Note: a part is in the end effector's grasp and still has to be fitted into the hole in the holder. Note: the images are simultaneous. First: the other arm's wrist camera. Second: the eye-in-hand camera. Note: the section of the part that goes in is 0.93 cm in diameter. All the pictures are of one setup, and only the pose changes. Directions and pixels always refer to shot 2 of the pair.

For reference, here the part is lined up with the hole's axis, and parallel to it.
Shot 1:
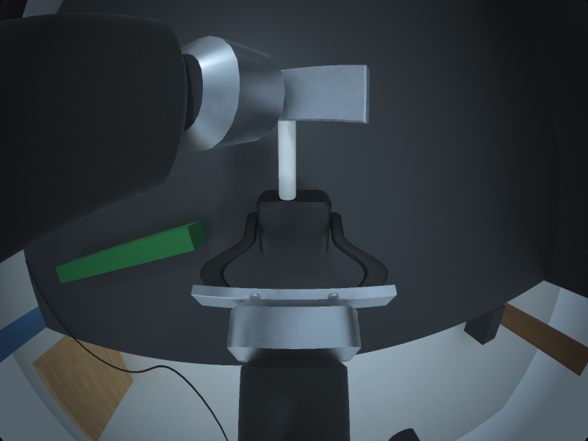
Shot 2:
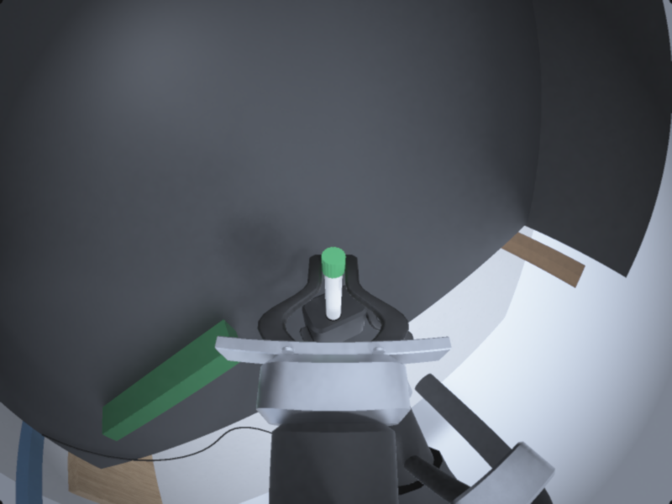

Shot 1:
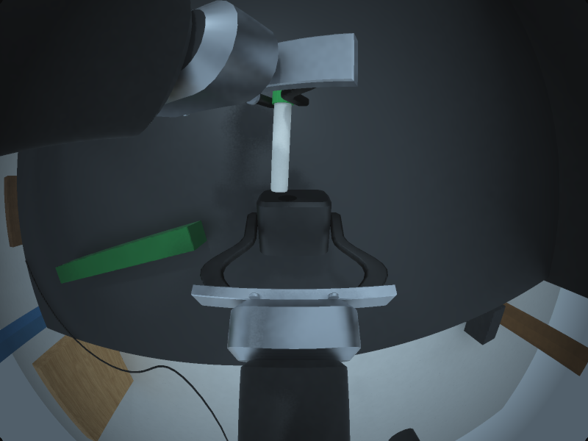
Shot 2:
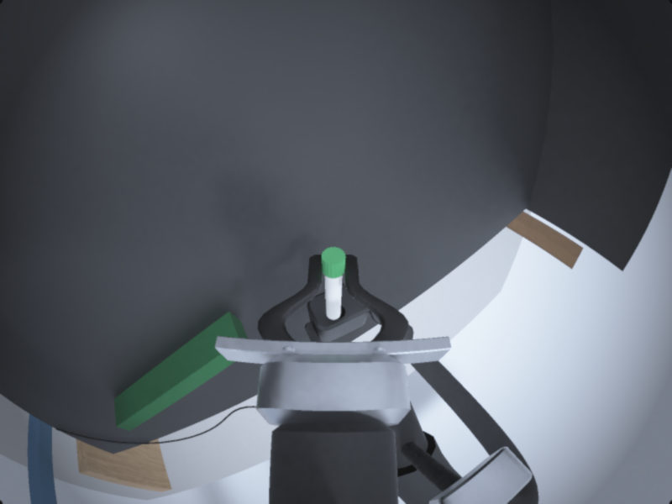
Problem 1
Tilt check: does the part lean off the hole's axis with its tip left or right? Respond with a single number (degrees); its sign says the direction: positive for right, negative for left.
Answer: 1
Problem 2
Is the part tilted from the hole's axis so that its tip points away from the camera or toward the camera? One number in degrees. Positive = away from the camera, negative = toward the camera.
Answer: -7
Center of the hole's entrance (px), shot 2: (337, 311)
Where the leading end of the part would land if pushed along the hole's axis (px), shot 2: (333, 316)
